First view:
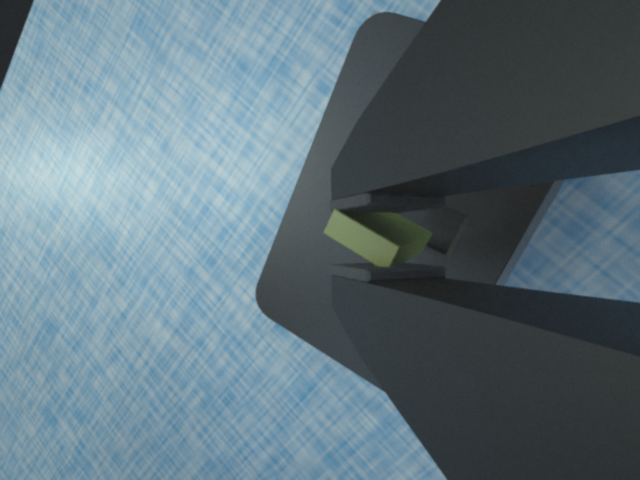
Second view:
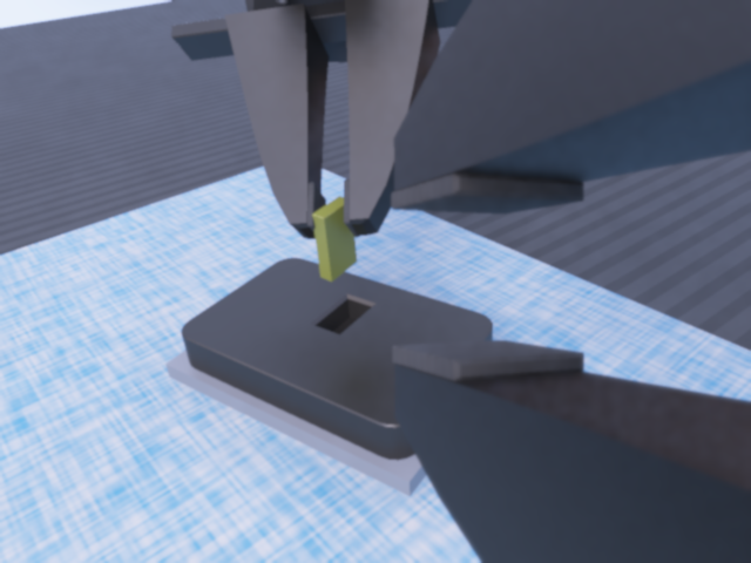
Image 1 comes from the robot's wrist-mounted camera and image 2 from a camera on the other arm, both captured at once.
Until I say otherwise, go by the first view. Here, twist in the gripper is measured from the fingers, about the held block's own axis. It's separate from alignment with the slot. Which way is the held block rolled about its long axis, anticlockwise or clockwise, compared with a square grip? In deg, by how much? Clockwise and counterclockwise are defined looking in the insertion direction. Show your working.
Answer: Across its leading end, its midline runs from (396, 237) to (406, 218)
Square in the fingers, that would run from (401, 238) to (400, 216)
So it's rolled about 30° clockwise
=> 30° clockwise
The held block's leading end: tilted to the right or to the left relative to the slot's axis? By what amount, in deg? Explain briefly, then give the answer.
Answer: Leading end at (401, 227)
20 mm back along its center line: (373, 235)
If it were straight, that would be at (382, 233)
The difference has a component of 8.7 px to the left
At about 4.73 px/mm, that's 8.7 / 4.73 = 1.8 mm
Its rear end leans asin(1.8 / 20) = 5° that way, so its leading end points to the right
=> 5° right
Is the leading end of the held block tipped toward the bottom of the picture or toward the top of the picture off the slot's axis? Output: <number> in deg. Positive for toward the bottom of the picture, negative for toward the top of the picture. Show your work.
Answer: Leading end at (401, 227)
20 mm back along its center line: (373, 235)
If it were straight, that would be at (382, 233)
The difference has a component of 2.4 px toward the bottom of the picture
At about 4.82 px/mm, that's 2.4 / 4.82 = 0.5 mm
Its rear end leans asin(0.5 / 20) = 1° that way, so its leading end points toward the top of the picture
=> -1
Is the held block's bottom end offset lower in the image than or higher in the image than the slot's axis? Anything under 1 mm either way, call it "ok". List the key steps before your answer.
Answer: Leading end at (401, 227), slot at (420, 221)
Gap along the axis ≈ 21.2 mm
Pushed straight in, it lands at (414, 223)
Its miss has a component of 2.2 px toward the bottom of the picture
Scale that way ≈ 3.3 px/mm
Offset = 2.2 / 3.3 = 0.7 mm
=> ok
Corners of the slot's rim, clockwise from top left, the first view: (396, 188), (464, 218), (445, 255), (379, 224)
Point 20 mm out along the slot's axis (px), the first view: (408, 225)
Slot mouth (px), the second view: (343, 313)
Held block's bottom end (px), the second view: (339, 269)
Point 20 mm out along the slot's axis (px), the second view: (338, 270)
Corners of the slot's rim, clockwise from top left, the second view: (314, 323), (347, 296), (371, 304), (339, 332)
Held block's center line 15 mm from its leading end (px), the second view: (335, 236)
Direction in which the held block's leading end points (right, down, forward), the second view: [0.06, 0.79, 0.60]
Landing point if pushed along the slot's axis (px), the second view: (344, 315)
